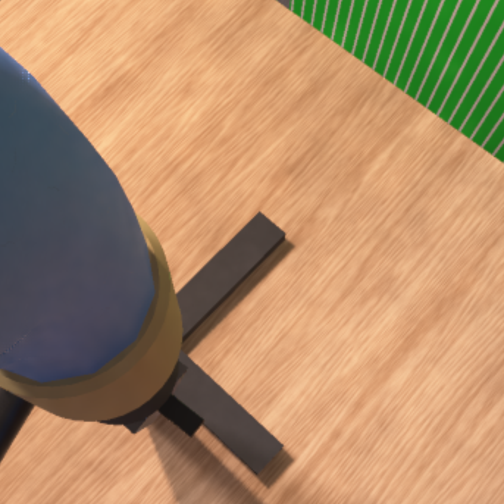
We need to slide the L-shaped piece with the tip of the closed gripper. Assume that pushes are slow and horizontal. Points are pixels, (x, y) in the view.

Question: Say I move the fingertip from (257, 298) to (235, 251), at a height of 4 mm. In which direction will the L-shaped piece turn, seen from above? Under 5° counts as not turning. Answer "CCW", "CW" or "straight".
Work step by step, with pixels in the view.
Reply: In the view, it goes mostly up.
The center of mass is at (210, 339).
The push's line passes right of the center of mass.
Pushing up, right of the center of mass, turns it counterclockwise.
Answer: CCW
